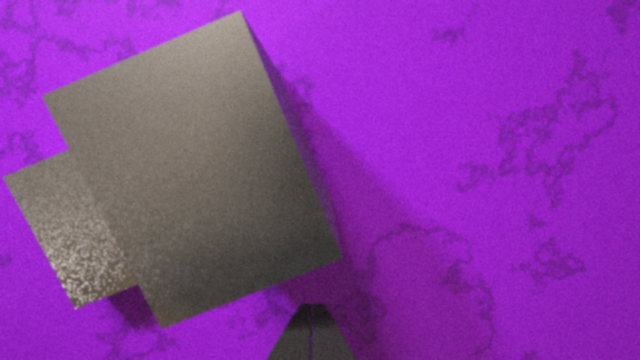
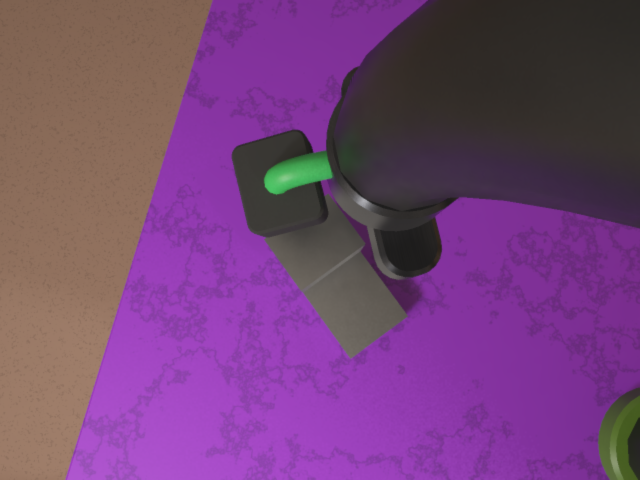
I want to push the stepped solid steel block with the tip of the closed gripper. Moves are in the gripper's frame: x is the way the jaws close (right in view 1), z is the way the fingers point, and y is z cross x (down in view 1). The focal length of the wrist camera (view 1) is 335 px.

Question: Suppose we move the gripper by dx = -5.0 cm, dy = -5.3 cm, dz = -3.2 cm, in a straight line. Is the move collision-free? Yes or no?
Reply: No

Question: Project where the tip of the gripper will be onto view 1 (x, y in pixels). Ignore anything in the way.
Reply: (63, 165)

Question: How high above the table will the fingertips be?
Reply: 6.8 cm
